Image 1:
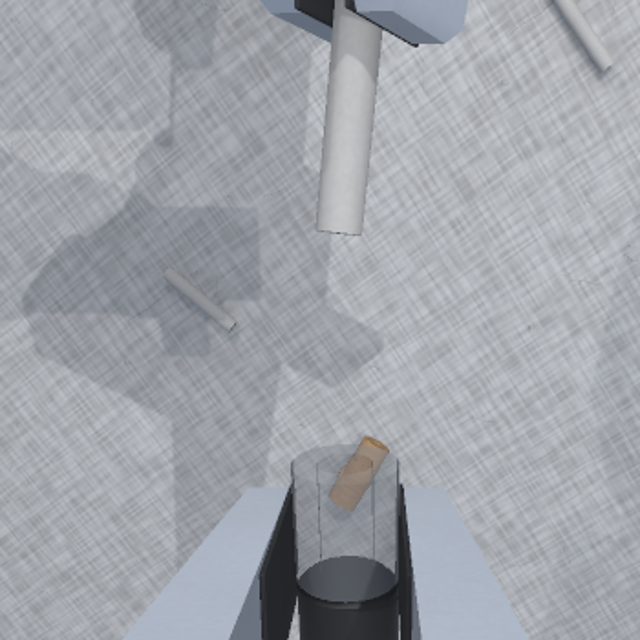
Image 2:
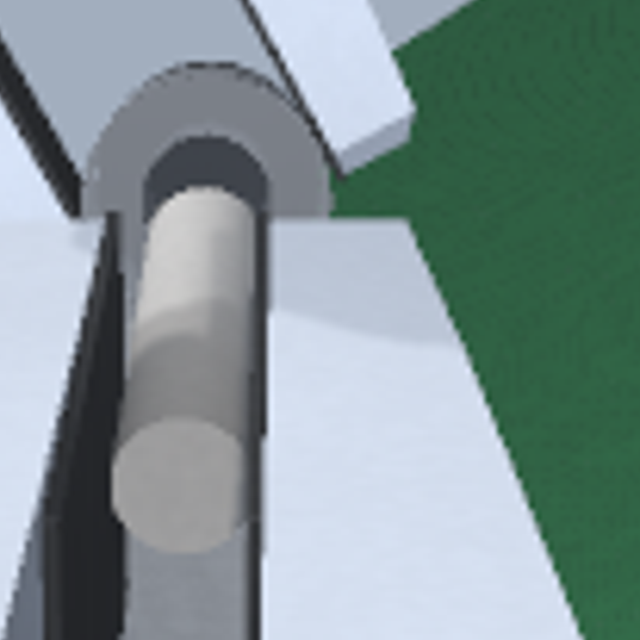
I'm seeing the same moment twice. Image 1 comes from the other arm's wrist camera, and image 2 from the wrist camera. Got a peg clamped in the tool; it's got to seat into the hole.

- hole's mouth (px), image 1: x=345, y=463
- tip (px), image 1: x=338, y=233
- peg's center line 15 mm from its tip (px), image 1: x=351, y=95
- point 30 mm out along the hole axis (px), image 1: x=339, y=230
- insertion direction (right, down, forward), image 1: [0.01, 0.89, 0.46]
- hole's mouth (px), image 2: x=206, y=200
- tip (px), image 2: x=205, y=243
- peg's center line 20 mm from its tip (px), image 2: x=192, y=377
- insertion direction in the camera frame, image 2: [-0.02, -0.14, 0.99]
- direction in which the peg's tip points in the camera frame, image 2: [0.00, -0.34, 0.94]
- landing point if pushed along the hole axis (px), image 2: x=209, y=200
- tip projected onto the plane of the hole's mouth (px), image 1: x=344, y=463

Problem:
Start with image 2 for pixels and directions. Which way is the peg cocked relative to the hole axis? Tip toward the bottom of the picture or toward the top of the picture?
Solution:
up

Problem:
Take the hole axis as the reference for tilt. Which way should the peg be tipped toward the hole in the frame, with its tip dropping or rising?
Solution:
dropping

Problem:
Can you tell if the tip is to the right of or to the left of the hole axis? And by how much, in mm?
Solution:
0 mm
